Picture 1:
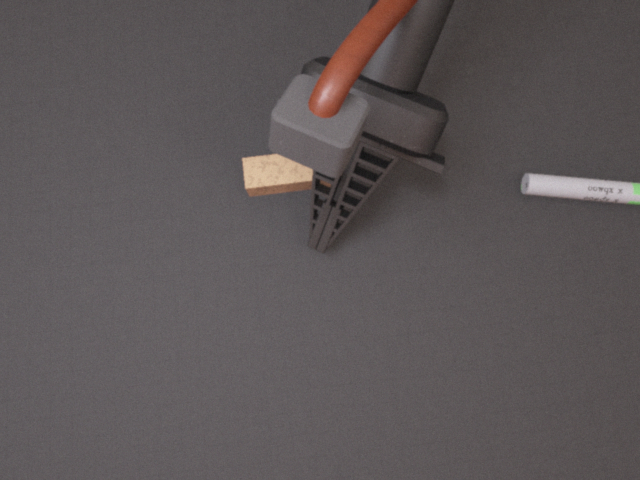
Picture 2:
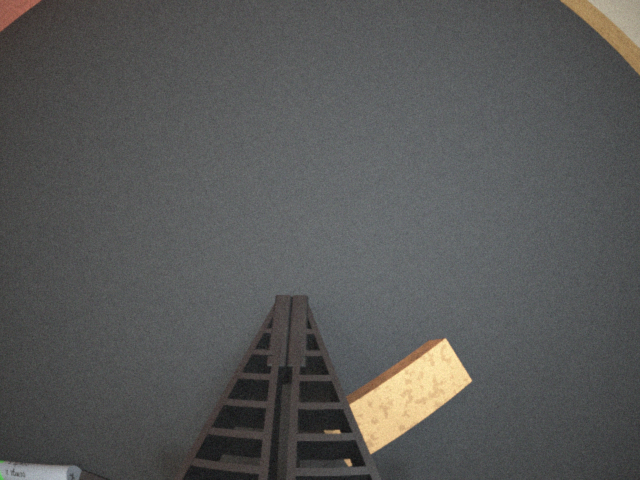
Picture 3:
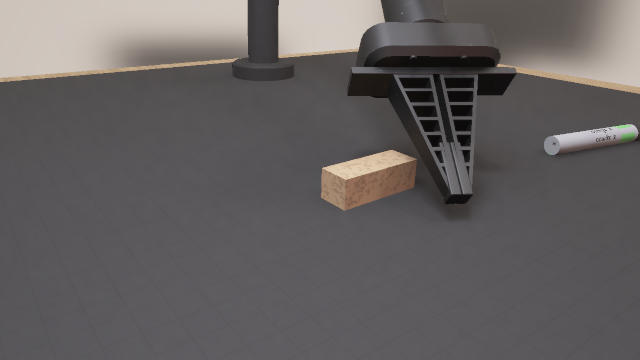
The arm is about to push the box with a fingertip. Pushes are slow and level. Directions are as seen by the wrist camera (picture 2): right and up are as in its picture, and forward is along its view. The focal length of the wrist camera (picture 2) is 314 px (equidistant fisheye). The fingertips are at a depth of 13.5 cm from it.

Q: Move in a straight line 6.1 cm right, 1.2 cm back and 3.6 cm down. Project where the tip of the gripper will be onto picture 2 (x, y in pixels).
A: (430, 387)

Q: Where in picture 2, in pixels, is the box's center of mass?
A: (394, 400)

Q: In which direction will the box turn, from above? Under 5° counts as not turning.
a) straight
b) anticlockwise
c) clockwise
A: c

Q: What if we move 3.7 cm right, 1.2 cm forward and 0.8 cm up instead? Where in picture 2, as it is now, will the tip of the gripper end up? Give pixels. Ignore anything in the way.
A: (372, 283)

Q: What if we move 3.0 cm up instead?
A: (292, 237)

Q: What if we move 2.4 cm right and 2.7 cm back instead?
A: (353, 320)
